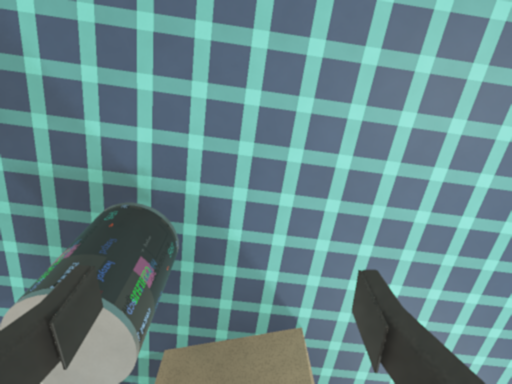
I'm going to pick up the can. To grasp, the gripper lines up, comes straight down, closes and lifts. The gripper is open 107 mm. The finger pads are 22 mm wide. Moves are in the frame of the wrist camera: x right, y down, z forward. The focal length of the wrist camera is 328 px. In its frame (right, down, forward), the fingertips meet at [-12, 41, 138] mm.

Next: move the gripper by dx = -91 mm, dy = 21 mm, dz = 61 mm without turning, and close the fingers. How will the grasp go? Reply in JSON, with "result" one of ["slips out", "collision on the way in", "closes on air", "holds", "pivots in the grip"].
{"result": "holds"}

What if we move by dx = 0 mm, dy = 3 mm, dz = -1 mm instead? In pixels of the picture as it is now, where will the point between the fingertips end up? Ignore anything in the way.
[227, 295]

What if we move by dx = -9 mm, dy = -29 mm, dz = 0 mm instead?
[205, 218]

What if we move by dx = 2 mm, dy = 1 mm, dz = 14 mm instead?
[235, 281]

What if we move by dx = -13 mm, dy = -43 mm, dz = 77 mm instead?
[217, 188]
